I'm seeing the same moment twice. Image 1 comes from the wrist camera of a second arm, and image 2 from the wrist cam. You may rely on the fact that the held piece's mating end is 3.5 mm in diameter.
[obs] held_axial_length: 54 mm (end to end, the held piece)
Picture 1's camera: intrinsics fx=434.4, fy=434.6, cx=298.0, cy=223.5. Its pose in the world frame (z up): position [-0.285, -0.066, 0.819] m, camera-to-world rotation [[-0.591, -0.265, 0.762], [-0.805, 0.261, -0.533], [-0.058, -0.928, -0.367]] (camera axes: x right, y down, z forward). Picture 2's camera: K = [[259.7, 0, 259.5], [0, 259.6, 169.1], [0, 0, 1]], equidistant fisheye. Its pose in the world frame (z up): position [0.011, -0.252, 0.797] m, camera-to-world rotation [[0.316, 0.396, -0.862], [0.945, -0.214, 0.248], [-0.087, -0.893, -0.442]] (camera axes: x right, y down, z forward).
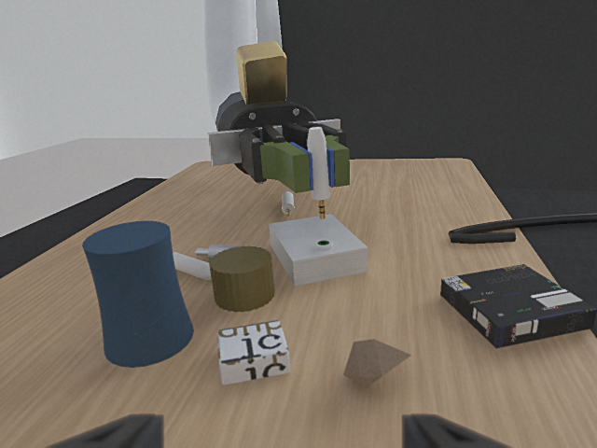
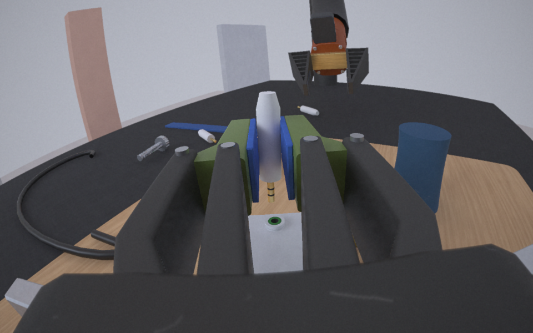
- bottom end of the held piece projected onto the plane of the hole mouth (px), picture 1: (323, 240)
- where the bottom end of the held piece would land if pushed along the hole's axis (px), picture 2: (273, 224)
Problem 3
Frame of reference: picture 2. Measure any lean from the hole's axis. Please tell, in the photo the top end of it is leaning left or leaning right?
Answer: right
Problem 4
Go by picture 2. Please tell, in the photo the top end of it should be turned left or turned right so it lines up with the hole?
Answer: left
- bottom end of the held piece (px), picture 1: (322, 218)
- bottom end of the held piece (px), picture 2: (271, 201)
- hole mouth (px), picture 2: (274, 220)
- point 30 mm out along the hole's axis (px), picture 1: (321, 195)
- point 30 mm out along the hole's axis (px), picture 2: (271, 171)
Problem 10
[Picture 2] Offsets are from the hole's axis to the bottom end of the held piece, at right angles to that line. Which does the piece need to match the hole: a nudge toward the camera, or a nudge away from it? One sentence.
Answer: It needs a nudge away from the camera.
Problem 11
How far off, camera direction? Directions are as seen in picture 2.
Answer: 2.7 mm too close to the camera.
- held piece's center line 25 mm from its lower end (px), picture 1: (319, 179)
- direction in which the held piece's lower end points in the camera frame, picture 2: [0.05, 0.90, 0.44]
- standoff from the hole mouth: 14.5 mm
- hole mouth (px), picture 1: (323, 242)
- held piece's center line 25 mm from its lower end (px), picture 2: (269, 156)
